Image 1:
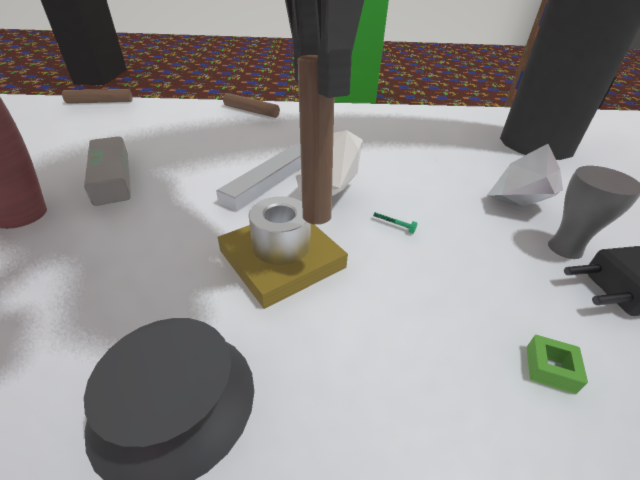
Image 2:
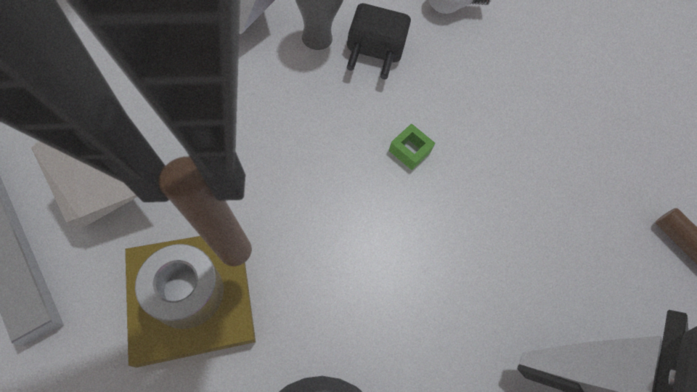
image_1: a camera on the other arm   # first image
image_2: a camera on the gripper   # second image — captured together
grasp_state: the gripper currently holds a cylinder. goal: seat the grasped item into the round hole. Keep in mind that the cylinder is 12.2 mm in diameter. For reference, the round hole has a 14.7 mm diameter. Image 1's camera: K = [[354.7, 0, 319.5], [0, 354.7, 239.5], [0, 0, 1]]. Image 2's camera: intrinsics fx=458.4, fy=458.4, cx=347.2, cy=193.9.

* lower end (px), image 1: (317,217)
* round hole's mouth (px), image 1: (279,212)
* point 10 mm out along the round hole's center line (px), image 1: (278,194)
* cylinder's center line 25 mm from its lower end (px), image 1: (316,161)
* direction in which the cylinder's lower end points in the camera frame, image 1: [0.00, 0.82, 0.57]
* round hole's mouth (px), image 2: (175,280)
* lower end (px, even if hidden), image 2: (235,250)
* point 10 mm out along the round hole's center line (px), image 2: (168,274)
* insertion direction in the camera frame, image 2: [-0.09, 0.41, 0.91]
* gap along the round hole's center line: 10.2 mm
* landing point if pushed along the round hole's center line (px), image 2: (239,258)
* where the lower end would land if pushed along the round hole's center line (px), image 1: (316,236)
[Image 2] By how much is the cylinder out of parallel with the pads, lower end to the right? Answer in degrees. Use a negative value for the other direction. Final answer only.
0
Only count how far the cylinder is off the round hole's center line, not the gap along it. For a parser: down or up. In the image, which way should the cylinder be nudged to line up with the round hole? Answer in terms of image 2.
down
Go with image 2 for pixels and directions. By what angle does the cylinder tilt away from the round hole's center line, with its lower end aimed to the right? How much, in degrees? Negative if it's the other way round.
5
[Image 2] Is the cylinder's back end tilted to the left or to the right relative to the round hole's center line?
left
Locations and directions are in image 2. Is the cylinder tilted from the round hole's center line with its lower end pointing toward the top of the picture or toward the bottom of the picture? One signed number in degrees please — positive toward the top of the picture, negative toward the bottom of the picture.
0
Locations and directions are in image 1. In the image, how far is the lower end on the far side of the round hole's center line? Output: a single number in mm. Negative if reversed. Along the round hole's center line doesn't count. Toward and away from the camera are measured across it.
-18.2
